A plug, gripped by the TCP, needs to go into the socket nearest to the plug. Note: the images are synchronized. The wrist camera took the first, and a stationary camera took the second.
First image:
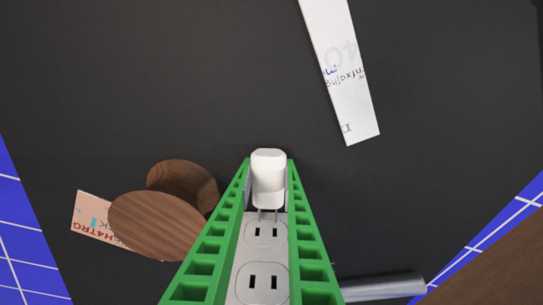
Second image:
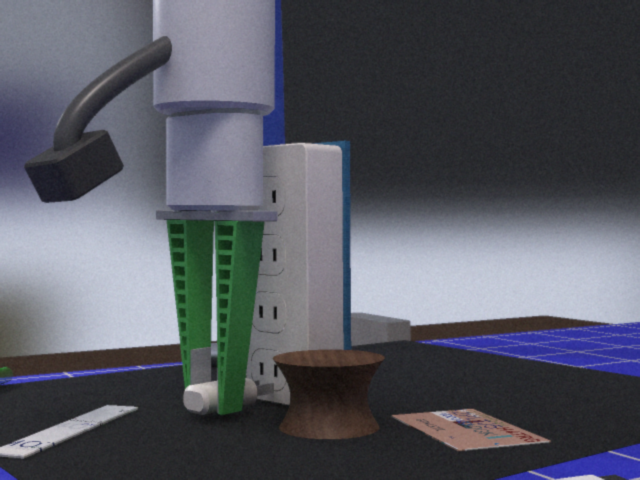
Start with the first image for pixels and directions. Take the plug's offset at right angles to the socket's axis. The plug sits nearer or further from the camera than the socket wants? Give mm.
Further, 10 mm.

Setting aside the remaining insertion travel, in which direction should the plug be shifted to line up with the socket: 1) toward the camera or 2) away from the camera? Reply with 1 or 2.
1

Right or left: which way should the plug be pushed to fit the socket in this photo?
It should be pushed to the left.

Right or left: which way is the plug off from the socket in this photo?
It's off to the right.
